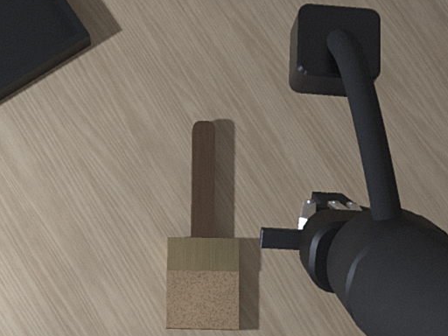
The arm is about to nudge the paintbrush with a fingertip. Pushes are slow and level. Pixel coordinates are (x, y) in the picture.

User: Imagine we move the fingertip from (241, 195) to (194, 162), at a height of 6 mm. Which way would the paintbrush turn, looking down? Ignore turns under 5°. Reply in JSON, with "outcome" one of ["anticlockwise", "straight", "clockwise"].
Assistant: {"outcome": "anticlockwise"}

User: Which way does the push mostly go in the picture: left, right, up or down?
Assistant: left
